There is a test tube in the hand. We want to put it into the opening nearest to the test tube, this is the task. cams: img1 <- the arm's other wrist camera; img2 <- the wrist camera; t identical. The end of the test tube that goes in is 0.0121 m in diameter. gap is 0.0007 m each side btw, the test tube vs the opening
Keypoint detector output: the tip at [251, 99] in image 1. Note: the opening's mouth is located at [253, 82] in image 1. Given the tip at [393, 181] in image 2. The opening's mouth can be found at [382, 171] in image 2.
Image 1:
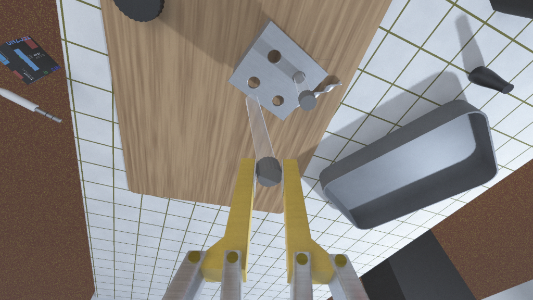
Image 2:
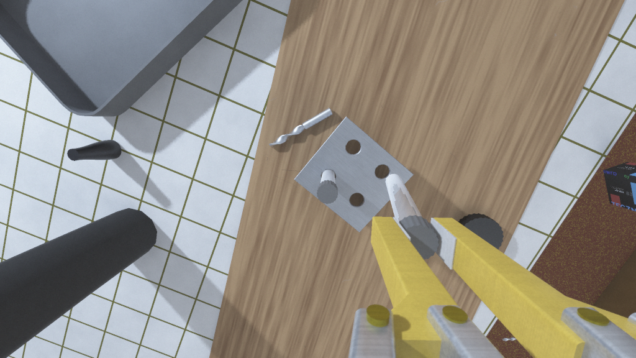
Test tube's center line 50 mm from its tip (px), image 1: [258, 126]
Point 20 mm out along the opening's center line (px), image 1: [253, 90]
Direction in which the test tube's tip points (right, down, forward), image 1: [-0.15, -0.61, 0.78]
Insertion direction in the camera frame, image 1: [-0.03, -0.62, 0.78]
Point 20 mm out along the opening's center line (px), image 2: [386, 176]
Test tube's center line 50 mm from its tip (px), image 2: [401, 200]
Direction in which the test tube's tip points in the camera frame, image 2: [0.18, -0.22, 0.96]
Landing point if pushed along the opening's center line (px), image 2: [383, 171]
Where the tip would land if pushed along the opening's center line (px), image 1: [252, 83]
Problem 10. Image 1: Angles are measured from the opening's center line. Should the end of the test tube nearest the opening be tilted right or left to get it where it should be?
right
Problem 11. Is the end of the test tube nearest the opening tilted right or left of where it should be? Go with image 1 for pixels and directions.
left
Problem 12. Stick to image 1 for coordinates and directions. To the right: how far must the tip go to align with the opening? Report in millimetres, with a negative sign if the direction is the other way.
1
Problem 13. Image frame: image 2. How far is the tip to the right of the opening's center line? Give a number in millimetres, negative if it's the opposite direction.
1
